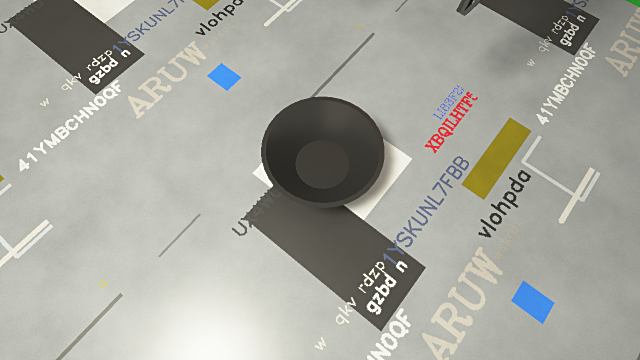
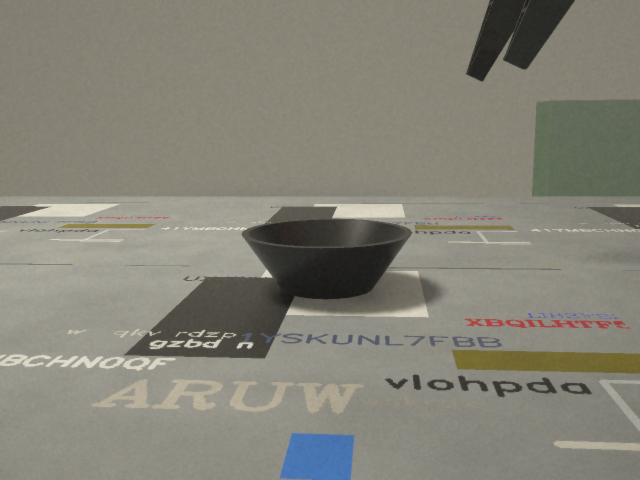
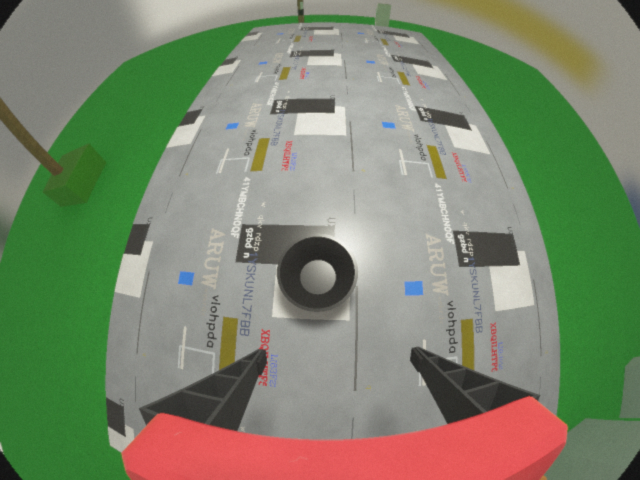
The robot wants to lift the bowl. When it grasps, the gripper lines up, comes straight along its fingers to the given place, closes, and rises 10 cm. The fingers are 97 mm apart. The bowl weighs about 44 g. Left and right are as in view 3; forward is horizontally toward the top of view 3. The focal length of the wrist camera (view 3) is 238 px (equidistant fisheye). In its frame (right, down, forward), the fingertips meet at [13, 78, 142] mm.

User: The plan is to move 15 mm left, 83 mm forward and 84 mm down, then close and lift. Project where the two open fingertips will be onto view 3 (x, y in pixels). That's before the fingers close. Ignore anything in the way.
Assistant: [274, 272] and [364, 273]

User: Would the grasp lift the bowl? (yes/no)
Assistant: yes

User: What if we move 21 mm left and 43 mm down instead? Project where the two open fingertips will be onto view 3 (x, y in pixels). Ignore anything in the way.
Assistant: [255, 351] and [369, 353]

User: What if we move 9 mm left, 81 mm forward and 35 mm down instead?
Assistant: [270, 259] and [379, 259]

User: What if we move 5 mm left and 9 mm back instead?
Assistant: [260, 368] and [404, 366]

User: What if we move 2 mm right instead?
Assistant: [269, 356] and [412, 353]

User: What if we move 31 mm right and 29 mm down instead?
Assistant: [315, 355] and [433, 347]

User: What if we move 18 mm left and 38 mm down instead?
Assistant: [256, 351] and [373, 353]

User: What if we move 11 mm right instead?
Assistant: [283, 357] and [425, 351]
